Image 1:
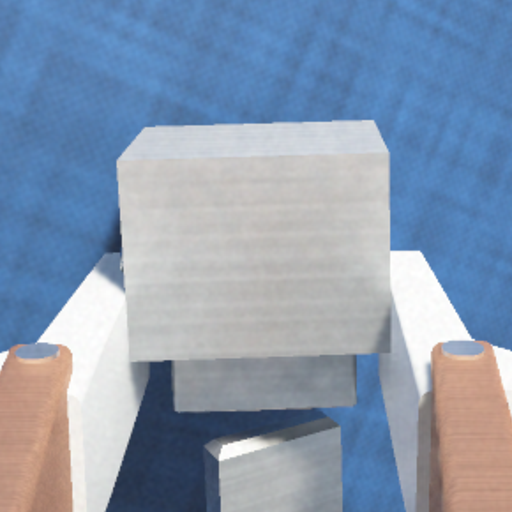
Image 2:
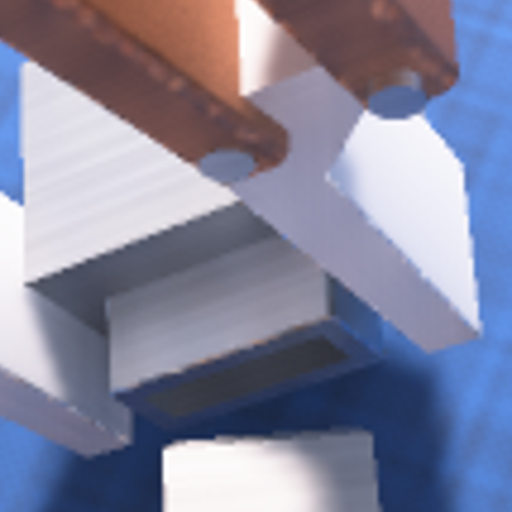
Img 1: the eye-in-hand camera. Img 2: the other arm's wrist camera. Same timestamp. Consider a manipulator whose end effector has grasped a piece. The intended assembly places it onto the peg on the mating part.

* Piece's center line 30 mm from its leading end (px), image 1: (258, 196)
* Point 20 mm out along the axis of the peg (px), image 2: (254, 268)

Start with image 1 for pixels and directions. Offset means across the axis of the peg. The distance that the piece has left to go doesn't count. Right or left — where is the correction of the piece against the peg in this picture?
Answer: Right

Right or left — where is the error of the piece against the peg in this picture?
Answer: Left
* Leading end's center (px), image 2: (246, 378)
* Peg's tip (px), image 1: (272, 427)
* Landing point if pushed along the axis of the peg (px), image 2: (250, 435)
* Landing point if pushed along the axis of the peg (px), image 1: (268, 434)
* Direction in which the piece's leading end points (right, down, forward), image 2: [0.09, 0.89, -0.44]
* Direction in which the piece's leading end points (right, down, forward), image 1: [0.03, 0.98, 0.20]

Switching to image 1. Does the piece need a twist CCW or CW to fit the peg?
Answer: It needs a 28.2° twist CCW.

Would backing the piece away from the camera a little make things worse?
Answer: No
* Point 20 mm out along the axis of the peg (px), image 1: (268, 301)
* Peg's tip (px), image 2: (267, 440)
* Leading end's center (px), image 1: (266, 394)
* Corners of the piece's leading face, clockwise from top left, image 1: (181, 381), (353, 376), (357, 407), (173, 414)
